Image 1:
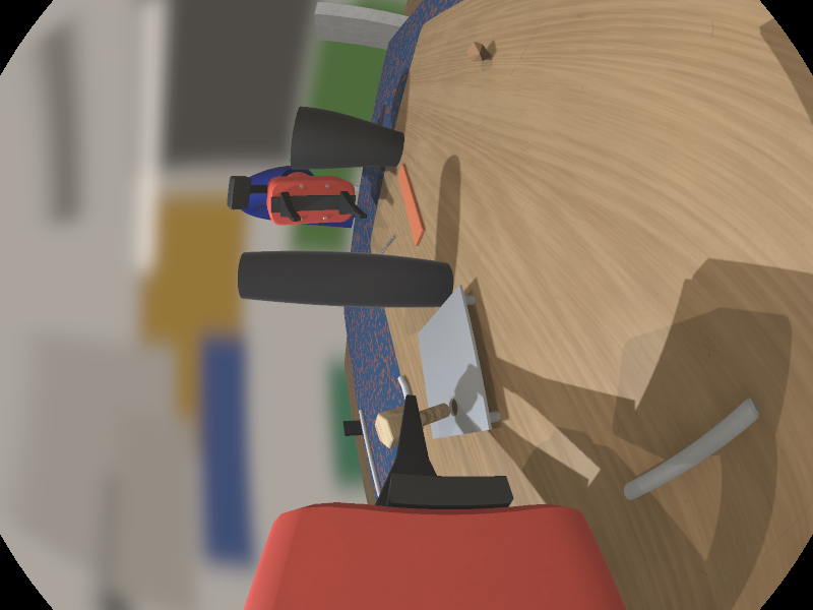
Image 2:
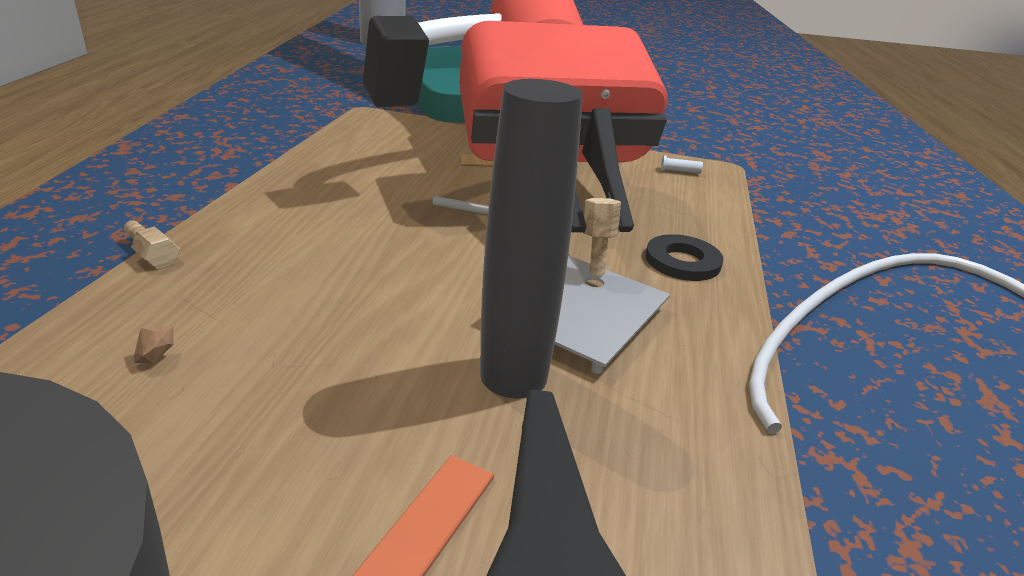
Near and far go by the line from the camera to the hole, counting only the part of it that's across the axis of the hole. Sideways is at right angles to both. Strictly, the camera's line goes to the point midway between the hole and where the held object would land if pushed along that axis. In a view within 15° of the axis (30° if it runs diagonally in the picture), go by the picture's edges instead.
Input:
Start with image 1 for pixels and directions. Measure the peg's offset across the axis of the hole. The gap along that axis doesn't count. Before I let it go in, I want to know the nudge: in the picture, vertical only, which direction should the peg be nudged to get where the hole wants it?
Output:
Up
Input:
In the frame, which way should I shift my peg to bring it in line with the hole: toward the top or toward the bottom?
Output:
top
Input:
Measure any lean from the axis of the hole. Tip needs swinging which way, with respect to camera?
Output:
Toward the camera.
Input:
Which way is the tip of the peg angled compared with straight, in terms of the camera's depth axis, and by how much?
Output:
Away from the camera, 11.8°
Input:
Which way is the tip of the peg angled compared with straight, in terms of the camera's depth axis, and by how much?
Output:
Away from the camera, 11.8°
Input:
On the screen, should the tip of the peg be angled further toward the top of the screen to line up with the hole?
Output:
No
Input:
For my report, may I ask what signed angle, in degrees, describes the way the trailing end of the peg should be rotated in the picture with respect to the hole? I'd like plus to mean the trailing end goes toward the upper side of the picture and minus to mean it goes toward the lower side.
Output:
+11.1°
